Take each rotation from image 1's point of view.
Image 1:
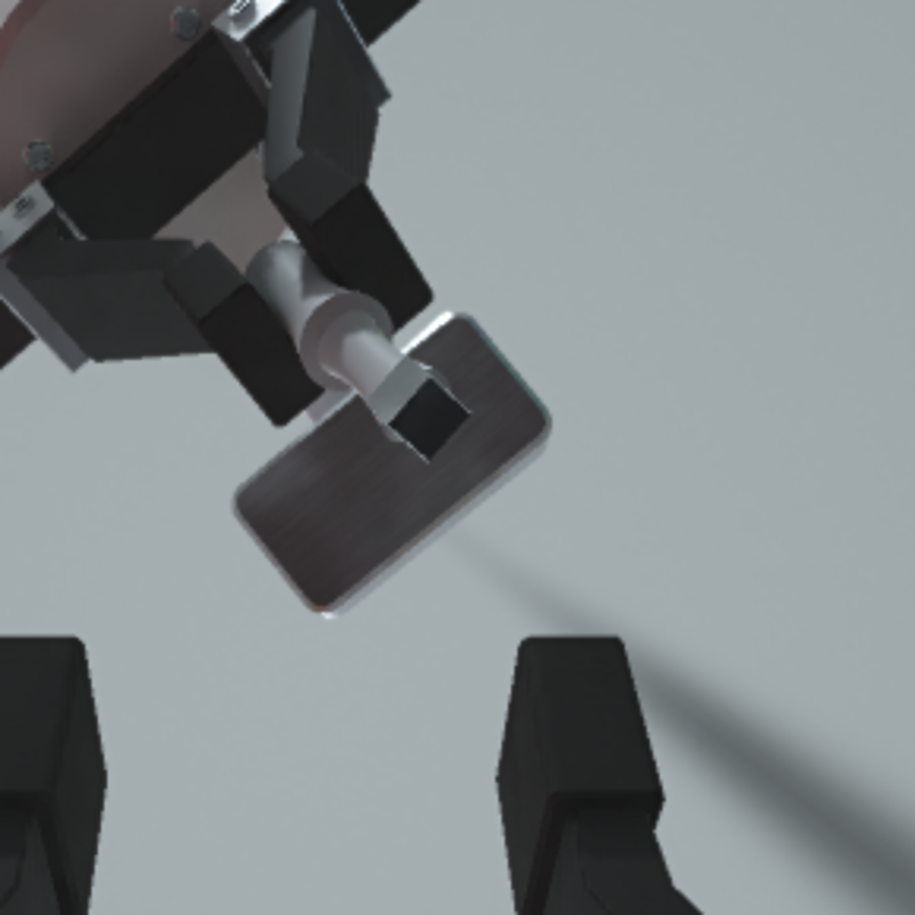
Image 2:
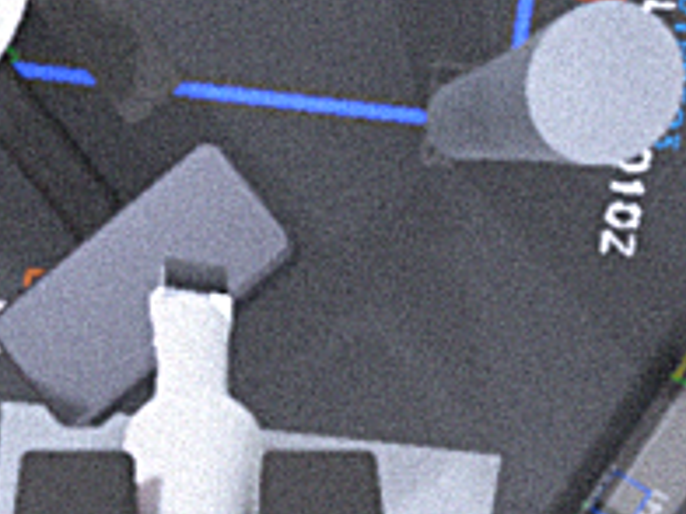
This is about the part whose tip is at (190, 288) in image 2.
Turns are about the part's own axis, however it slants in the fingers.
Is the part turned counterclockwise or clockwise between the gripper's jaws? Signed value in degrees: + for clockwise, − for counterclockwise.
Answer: -11
